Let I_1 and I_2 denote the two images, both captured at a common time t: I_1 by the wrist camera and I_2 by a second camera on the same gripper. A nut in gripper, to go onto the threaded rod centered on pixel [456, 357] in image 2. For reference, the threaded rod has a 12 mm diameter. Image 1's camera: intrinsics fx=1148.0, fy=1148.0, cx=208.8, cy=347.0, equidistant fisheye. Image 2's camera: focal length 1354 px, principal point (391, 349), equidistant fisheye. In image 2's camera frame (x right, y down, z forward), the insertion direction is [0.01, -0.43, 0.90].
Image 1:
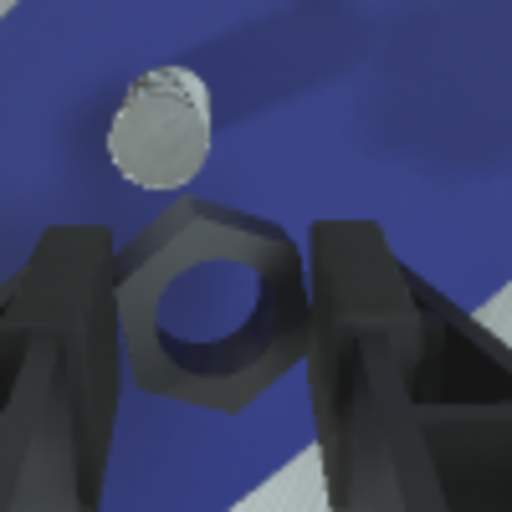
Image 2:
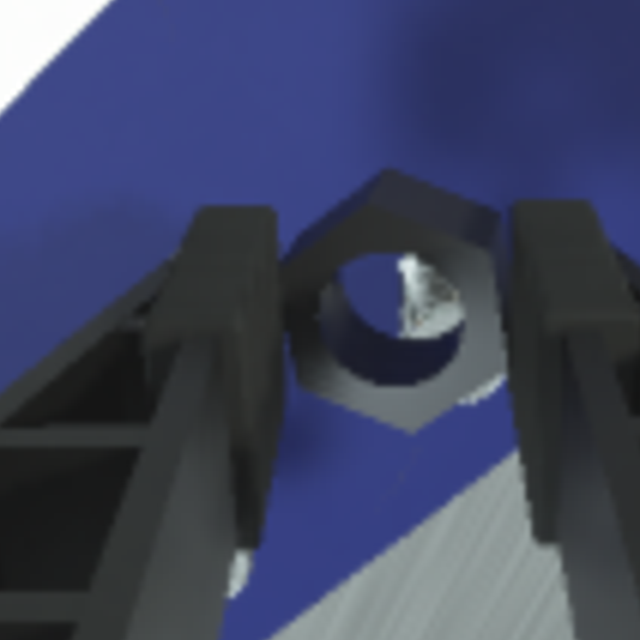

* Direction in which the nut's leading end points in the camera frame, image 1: [-0.15, -0.36, 0.92]
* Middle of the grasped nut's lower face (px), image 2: (408, 277)
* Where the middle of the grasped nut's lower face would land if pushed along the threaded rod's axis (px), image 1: (204, 256)
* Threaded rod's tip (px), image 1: (159, 141)
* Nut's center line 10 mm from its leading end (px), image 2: (390, 321)
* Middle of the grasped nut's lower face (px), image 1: (202, 288)
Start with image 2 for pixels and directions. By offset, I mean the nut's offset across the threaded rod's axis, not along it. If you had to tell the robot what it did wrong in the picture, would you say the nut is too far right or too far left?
I'd say it's too far left.
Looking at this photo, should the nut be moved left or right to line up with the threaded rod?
It should be moved right.
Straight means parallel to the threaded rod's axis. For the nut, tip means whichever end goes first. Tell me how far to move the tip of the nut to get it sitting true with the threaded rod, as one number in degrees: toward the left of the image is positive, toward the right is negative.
9°
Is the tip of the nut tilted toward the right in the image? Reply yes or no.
yes
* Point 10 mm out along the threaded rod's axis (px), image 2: (460, 400)
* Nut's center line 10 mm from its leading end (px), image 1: (216, 318)
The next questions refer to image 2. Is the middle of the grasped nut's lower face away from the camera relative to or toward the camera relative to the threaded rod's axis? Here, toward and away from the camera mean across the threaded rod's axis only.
Toward
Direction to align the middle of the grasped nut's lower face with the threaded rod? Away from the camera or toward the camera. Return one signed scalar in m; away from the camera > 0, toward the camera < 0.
0.0144
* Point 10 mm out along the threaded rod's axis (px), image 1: (154, 159)
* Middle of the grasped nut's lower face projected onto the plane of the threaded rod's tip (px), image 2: (407, 232)
